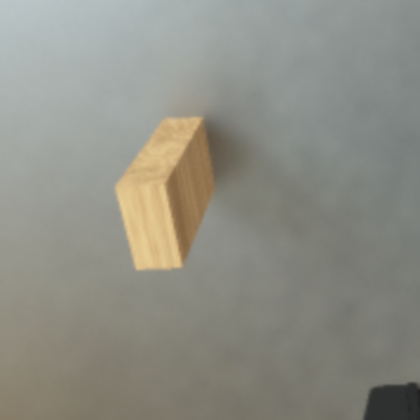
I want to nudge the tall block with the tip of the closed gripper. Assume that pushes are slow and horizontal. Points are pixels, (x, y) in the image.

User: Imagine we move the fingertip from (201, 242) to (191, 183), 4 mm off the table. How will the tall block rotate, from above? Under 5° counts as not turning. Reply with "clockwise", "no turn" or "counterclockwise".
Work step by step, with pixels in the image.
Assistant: In the image, it goes mostly up.
The center of mass is at (172, 187). Projected to the push's height, it's at (188, 158).
The push's line passes through the center of mass.
Pushing up, through the center of mass, slides it with almost no turn.
Answer: no turn
